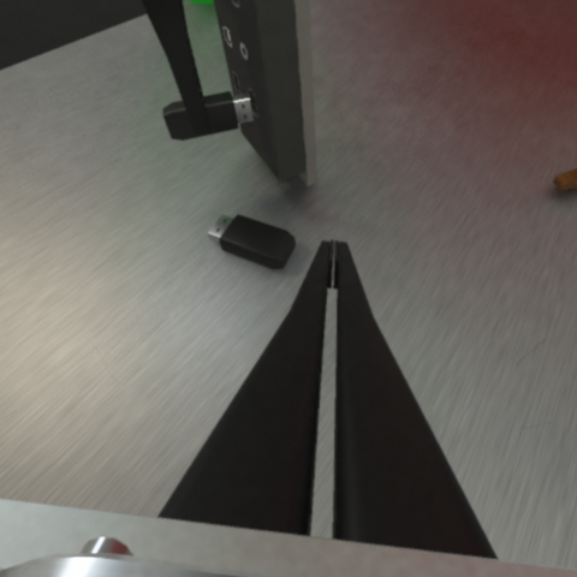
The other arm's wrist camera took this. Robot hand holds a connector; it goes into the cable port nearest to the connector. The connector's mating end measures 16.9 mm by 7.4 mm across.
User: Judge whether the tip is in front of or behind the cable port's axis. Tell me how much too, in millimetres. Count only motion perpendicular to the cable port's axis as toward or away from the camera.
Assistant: Unclear from this view: probably between 5.0 mm in front and 6.0 mm behind. I'd look again from closer, or from another side.

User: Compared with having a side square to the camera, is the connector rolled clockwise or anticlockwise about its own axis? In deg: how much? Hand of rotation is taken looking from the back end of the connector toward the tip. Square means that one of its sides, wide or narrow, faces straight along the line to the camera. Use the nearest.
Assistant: Clockwise, 33.5°

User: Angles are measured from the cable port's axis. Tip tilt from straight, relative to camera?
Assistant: 12.0° toward the camera.

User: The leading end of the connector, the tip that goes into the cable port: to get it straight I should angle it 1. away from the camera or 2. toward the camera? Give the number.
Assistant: 1

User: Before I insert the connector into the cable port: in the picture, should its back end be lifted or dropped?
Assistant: Dropped

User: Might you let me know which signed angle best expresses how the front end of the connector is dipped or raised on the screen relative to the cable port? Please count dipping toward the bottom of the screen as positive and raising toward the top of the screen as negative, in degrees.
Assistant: +8.2°

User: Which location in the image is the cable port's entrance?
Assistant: (253, 103)

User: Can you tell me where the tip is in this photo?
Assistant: (250, 106)

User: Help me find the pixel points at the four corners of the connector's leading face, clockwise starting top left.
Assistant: (247, 91), (249, 98), (254, 121), (251, 114)

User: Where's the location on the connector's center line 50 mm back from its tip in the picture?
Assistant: (167, 123)

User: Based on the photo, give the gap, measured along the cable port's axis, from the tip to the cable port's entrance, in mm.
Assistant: 2.1 mm

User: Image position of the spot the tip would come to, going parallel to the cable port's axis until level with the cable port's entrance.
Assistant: (254, 105)

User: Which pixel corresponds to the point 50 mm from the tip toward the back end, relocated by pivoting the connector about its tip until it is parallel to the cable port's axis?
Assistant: (170, 135)

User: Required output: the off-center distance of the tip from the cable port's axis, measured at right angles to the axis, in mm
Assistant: 1.7 mm
